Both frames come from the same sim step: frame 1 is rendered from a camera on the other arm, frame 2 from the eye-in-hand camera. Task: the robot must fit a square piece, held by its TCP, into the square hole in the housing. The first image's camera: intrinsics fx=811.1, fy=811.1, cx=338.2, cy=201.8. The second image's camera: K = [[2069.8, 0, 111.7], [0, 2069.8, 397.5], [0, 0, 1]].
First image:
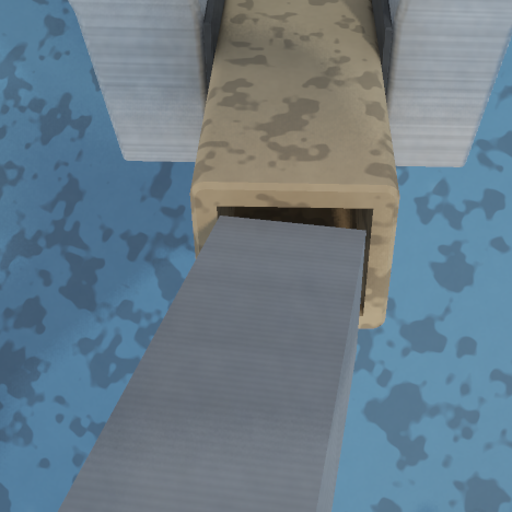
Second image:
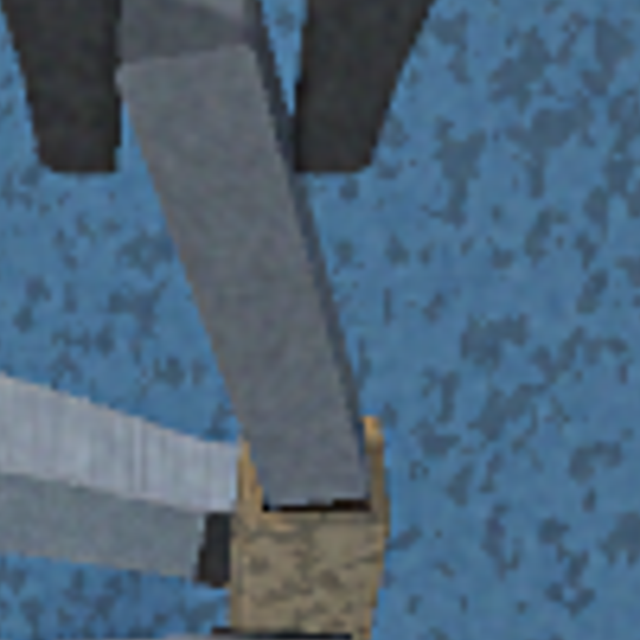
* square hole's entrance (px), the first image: x=294, y=264
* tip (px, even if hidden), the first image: x=291, y=281
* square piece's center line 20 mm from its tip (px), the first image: x=231, y=471
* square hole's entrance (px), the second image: x=315, y=469
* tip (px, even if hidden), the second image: x=316, y=460
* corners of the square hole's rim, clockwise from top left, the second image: x=259, y=427, x=364, y=427, x=372, y=513, x=264, y=513
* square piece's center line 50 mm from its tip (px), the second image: x=236, y=194
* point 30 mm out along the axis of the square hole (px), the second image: x=338, y=283
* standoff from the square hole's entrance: 2 mm
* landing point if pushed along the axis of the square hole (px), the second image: x=315, y=471
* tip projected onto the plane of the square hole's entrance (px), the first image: x=291, y=264
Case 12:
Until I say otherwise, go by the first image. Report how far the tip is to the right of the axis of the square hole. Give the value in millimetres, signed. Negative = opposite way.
0
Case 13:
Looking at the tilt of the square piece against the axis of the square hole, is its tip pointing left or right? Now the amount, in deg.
right, 8.8 deg
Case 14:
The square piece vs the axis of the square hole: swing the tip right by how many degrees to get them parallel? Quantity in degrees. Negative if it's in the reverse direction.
-8.8
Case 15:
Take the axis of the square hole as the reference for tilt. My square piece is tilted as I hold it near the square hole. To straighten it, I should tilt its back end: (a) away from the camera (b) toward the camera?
a
